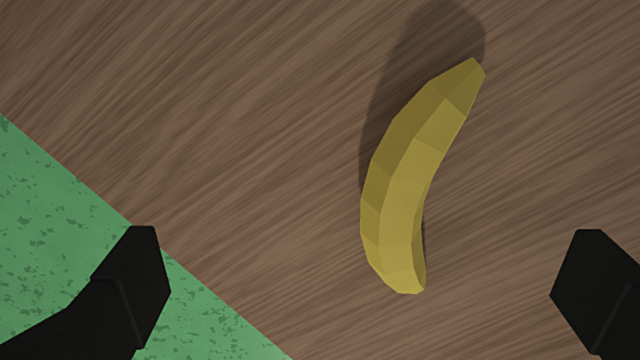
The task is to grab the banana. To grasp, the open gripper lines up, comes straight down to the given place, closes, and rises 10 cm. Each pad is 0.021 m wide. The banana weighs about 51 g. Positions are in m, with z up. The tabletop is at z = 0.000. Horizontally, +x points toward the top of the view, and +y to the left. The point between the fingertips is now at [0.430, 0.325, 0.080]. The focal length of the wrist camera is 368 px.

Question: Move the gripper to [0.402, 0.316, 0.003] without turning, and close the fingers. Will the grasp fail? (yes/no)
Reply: no

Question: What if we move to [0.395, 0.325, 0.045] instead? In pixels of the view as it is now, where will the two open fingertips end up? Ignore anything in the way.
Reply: [216, 269] and [482, 271]
